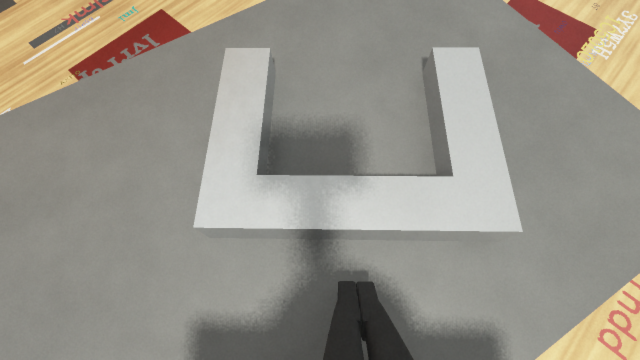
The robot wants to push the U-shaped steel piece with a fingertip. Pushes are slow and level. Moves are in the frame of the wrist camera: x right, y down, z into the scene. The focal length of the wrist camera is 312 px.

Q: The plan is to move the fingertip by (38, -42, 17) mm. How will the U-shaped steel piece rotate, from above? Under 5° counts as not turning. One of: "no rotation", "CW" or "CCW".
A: CCW

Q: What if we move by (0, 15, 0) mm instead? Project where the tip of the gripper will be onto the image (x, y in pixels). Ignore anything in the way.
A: (355, 322)
